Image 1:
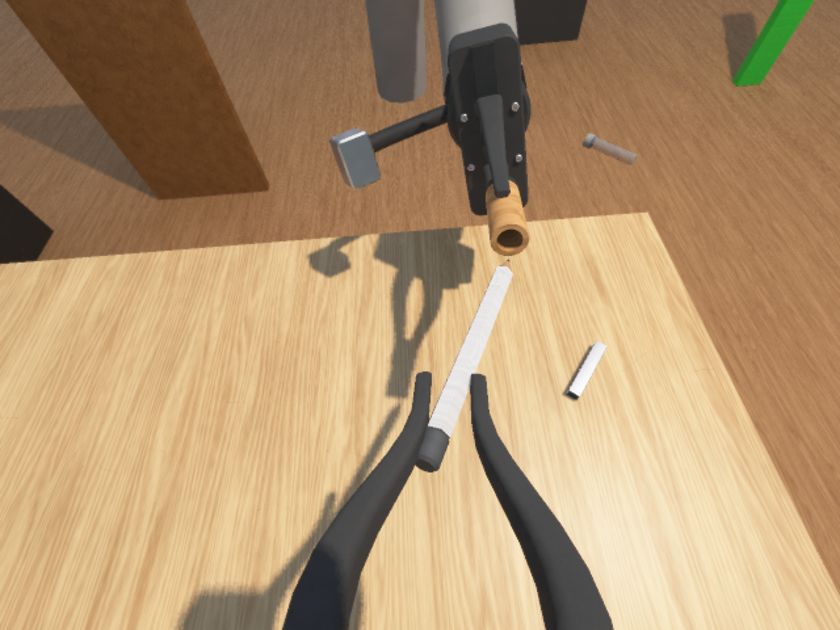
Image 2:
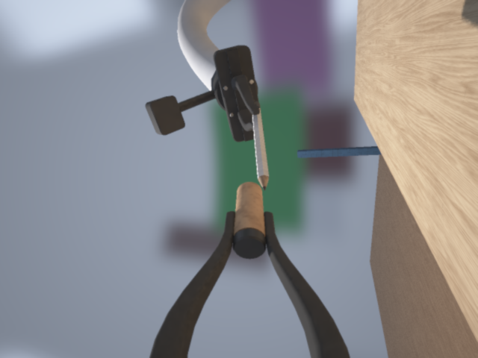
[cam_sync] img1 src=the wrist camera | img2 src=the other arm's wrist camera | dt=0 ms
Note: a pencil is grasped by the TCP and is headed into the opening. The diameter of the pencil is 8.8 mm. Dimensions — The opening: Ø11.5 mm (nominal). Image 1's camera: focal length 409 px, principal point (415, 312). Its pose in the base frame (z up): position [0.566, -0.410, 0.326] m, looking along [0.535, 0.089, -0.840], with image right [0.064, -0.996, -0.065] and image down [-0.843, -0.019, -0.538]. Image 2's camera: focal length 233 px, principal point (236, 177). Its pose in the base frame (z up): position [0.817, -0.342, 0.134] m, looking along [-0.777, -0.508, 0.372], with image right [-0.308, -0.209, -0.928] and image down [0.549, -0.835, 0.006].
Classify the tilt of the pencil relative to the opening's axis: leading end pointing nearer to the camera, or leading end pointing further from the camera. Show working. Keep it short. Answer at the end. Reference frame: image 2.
Leading end at (264, 190)
50 mm back along its center line: (259, 142)
If it were straight, that would be at (261, 157)
The difference has a component of 16.2 px nearer to the camera
At about 1.06 px/mm, that's 16.2 / 1.06 = 15.3 mm
Its rear end leans asin(15.3 / 50) = 18° that way, so its leading end points further from the camera
Final answer: Further
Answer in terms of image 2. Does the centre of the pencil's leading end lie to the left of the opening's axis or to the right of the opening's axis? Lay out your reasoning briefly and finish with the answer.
Leading end at (264, 190), opening at (249, 192)
Gap along the axis ≈ 0.3 mm
Pushed straight in, it lands at (264, 190)
Its miss has a component of 15.2 px to the right
Scale that way ≈ 1.44 px/mm
Offset = 15.2 / 1.44 = 10.6 mm
Final answer: Right
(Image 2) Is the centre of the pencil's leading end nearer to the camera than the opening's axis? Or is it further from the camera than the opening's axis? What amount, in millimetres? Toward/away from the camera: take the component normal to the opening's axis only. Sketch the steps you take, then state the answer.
Image 2: leading end at (264, 190), opening at (249, 192)
Image 1: leading end at (508, 260), opening at (509, 240)
Let g be the gap along the axis, d the offset away from image 2's camera, and s the offset to the right in image 2
s ≈ 10.5 mm
In image 2 it looks 1.3 mm out along the axis: 0.58 g - 0.81 d + 0.05 s = 1.3
In image 1 it looks -2.0 mm across the axis (right is positive): 0.99 d - 0.11 s = -2.0
Solving: g = 0.1 mm, d = -0.9 mm
Final answer: 0.9 mm nearer
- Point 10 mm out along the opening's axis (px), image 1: (511, 253)
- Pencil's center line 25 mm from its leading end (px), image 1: (495, 292)
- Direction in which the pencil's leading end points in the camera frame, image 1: [0.38, -0.64, 0.67]
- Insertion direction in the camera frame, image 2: [-0.05, 0.53, -0.85]
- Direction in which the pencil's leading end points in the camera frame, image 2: [0.01, 0.76, -0.65]
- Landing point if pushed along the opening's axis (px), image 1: (508, 259)
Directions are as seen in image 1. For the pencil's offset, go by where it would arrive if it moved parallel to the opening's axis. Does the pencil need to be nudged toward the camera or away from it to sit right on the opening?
Toward it
